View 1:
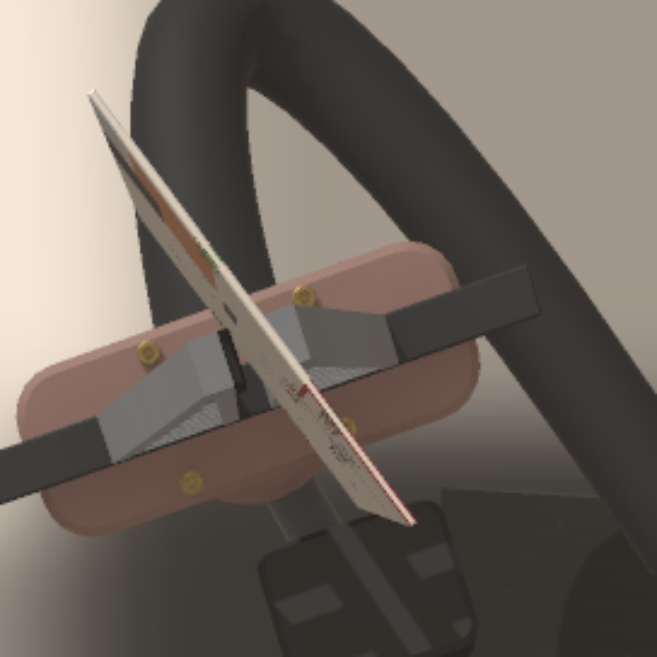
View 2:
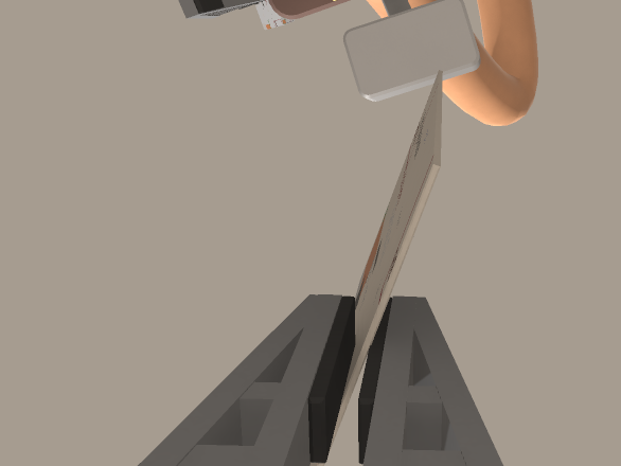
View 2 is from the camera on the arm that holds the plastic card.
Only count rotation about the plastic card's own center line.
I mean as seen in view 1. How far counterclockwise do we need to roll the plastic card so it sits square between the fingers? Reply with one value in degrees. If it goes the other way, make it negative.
-20
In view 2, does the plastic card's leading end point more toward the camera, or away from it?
away
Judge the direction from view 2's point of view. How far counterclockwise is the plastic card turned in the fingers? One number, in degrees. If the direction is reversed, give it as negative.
-20
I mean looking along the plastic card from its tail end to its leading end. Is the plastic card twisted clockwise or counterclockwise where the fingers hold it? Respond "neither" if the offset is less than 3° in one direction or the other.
clockwise
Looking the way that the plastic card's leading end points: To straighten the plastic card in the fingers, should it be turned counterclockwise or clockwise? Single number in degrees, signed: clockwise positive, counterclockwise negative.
-20
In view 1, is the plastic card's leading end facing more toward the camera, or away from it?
toward
